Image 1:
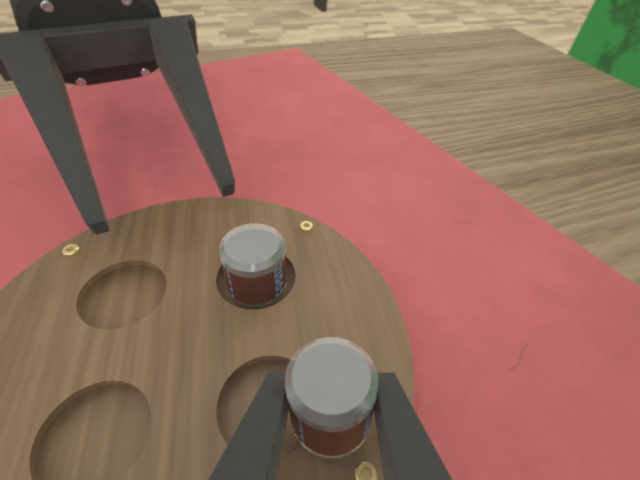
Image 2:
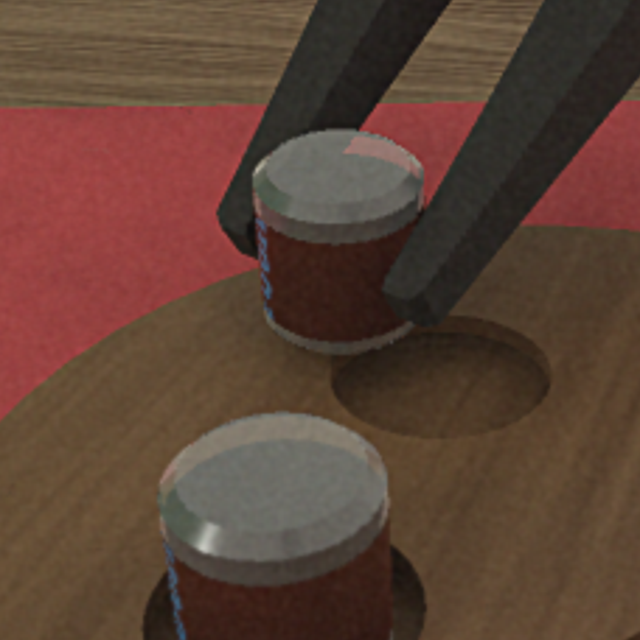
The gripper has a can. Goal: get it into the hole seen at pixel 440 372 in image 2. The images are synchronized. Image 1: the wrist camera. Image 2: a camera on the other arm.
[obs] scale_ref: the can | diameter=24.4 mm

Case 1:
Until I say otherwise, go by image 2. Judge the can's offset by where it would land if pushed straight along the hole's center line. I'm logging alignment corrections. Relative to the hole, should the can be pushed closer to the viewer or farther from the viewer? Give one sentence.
It should be pushed closer to the viewer.

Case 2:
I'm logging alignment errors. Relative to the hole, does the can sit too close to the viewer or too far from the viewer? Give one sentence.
It sits too far from the viewer.

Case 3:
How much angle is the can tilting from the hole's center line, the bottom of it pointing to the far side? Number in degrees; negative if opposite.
6

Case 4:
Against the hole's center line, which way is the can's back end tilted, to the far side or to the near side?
Near side

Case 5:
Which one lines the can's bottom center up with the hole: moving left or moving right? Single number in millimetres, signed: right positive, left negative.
14.0
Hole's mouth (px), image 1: (268, 403)
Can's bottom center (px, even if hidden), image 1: (331, 415)
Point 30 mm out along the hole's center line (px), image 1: (262, 361)
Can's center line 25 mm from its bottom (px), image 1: (331, 376)
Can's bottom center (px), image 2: (344, 313)
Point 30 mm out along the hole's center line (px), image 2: (438, 186)
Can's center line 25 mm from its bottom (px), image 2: (338, 173)
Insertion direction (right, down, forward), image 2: [0.01, 0.86, 0.51]
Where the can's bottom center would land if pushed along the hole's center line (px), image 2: (345, 323)
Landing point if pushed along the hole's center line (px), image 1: (330, 418)
